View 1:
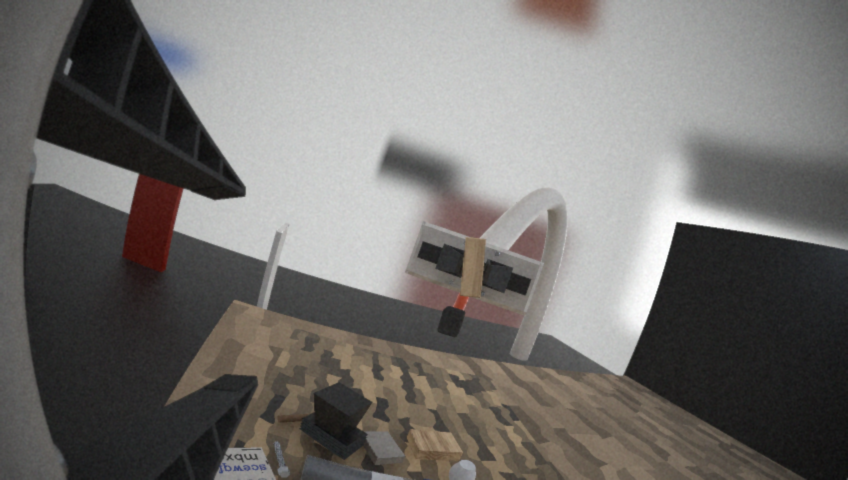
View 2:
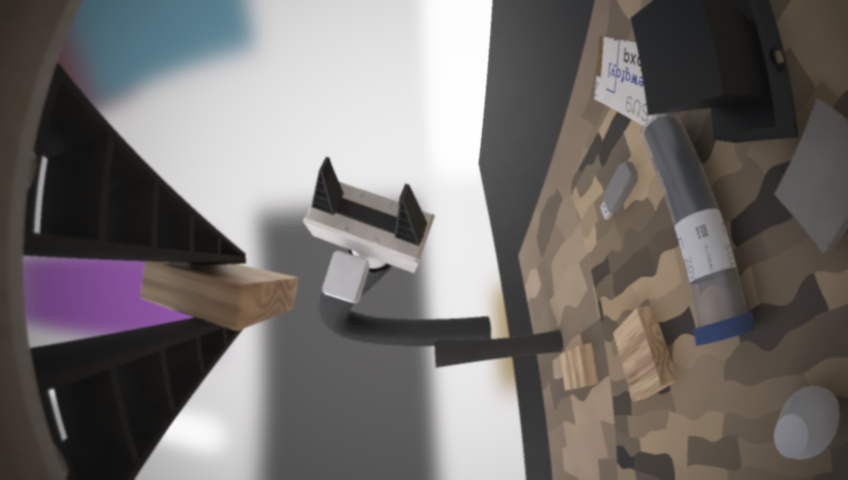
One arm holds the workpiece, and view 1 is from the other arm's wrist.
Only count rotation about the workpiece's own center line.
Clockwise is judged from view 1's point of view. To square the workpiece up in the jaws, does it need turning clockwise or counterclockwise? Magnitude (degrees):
13.8 degrees clockwise

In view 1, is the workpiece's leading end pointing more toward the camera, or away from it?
Toward

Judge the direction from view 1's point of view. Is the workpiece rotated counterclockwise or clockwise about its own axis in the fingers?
Counterclockwise

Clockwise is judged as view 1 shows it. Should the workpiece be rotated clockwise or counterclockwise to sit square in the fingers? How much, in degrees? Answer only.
13.8 degrees clockwise
